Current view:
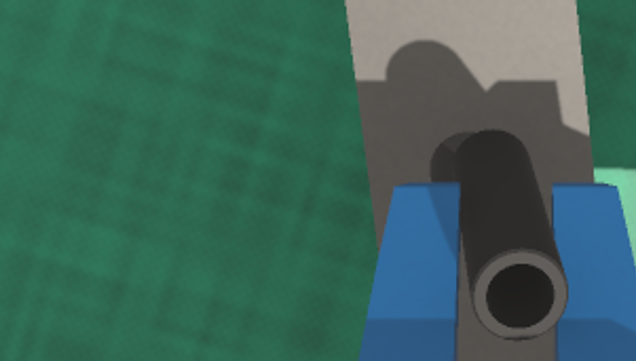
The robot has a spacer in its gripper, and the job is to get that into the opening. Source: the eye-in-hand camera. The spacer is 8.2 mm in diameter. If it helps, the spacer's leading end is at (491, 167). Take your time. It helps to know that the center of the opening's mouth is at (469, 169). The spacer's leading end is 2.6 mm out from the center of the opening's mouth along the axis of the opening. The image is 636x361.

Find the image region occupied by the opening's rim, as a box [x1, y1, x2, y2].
[429, 131, 508, 207]
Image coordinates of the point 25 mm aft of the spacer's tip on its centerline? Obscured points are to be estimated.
(515, 275)
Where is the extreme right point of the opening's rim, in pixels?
(508, 171)
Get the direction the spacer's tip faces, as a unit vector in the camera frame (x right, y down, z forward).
[-0.09, -0.16, 0.98]
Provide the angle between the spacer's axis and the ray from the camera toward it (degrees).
22°
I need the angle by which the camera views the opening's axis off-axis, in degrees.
21°
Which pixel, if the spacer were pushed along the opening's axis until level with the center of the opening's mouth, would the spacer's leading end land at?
(491, 157)
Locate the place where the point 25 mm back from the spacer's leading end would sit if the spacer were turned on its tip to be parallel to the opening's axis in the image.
(488, 275)
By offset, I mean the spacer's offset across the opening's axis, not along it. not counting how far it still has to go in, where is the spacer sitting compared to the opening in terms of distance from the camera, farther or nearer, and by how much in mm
nearer, 1.4 mm
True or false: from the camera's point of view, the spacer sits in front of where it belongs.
True
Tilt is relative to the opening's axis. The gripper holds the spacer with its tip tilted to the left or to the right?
The tip is tilted to the left.
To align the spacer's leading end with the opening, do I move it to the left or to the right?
left
